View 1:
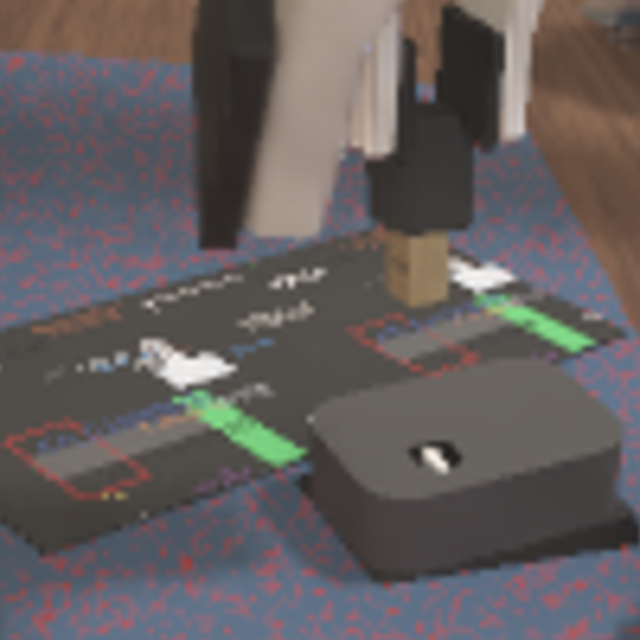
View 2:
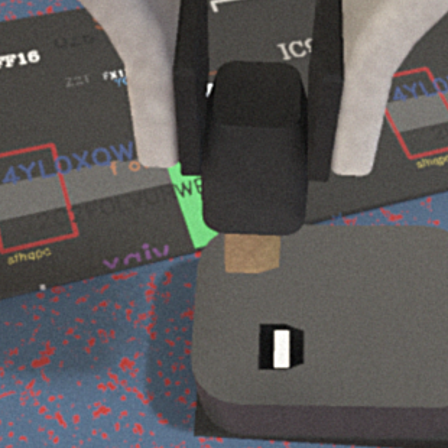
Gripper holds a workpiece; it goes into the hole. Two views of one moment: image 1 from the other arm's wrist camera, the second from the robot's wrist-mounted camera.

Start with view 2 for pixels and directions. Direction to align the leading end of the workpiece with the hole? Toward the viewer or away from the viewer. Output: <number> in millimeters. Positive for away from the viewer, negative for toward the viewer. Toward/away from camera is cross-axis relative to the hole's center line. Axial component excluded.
-1.5
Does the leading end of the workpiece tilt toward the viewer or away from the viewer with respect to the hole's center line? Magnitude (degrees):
Toward, 8 degrees
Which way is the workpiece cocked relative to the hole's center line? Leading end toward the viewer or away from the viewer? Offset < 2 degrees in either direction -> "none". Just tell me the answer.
Toward
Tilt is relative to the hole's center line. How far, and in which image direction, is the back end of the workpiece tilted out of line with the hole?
4° to the right
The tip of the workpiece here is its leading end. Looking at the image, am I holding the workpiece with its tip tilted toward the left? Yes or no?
Yes
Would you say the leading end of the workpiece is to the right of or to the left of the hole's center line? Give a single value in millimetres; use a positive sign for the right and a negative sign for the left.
-3.4
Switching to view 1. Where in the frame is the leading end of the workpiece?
(419, 296)
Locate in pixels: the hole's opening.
(436, 456)
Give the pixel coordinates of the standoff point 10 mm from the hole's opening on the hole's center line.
(439, 402)
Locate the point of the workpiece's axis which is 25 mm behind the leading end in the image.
(419, 137)
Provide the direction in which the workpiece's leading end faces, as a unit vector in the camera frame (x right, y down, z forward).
[0.06, 0.95, 0.30]
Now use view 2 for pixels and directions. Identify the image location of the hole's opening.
(281, 346)
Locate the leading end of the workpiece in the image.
(252, 251)
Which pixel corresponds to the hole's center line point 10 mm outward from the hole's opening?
(280, 320)
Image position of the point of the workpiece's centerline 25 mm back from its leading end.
(256, 120)
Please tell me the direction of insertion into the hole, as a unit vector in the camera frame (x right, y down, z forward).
[0.04, 0.55, 0.83]
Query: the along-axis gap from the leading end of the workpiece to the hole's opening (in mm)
29.1 mm
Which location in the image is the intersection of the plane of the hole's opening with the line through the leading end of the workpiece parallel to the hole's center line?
(260, 339)
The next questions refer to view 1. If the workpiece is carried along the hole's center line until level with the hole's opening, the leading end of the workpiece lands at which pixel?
(413, 457)
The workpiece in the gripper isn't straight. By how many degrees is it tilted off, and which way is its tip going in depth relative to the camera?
9°, tip toward the camera
